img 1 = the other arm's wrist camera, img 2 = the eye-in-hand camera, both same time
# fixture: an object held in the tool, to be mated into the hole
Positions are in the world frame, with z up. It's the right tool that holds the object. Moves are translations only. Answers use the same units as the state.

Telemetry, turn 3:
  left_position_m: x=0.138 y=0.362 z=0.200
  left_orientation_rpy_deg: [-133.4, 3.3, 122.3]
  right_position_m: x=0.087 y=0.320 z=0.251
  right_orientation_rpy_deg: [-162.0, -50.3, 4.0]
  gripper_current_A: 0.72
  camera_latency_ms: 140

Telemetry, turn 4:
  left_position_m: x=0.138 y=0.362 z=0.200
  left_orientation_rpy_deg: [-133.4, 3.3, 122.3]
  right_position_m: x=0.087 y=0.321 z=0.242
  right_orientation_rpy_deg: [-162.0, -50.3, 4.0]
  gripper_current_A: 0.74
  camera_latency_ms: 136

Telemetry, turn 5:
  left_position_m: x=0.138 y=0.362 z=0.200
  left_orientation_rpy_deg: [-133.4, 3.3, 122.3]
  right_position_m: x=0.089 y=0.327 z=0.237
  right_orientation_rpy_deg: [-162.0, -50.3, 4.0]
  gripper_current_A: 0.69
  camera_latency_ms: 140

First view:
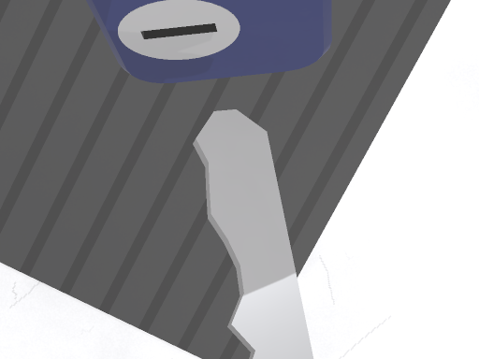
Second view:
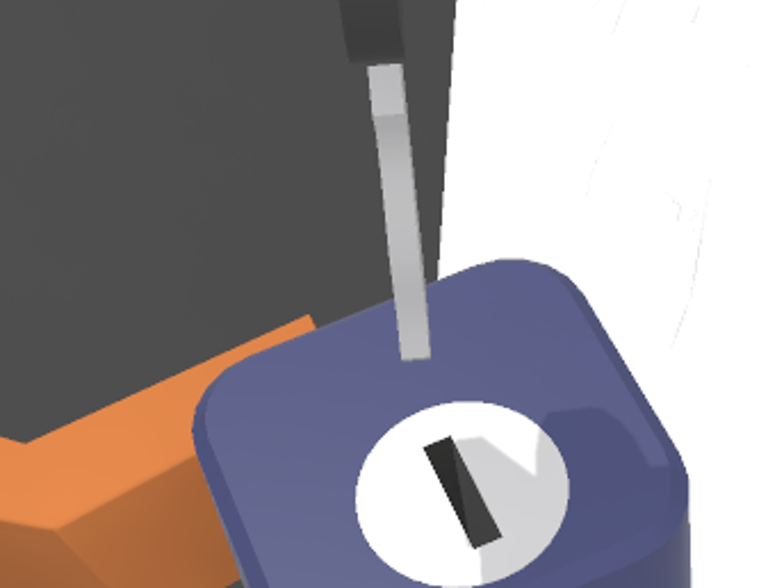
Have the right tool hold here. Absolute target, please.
x=0.089 y=0.327 z=0.237

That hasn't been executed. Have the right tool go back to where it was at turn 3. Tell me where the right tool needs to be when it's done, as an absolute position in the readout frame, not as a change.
x=0.087 y=0.320 z=0.251

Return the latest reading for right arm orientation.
[-162.0, -50.3, 4.0]
